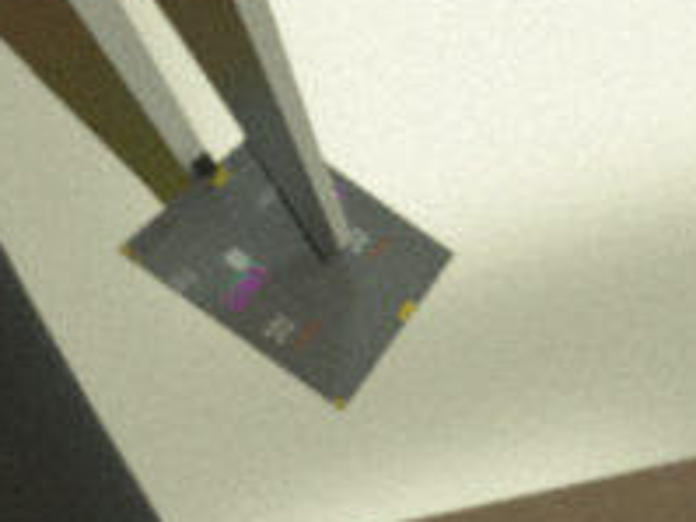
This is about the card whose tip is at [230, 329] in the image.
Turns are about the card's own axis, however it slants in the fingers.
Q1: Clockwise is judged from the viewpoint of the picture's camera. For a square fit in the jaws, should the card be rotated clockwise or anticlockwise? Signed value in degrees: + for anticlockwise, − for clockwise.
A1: -25

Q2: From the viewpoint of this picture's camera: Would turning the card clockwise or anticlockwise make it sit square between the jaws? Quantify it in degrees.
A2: 25° clockwise

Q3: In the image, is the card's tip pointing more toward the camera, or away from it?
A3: Toward
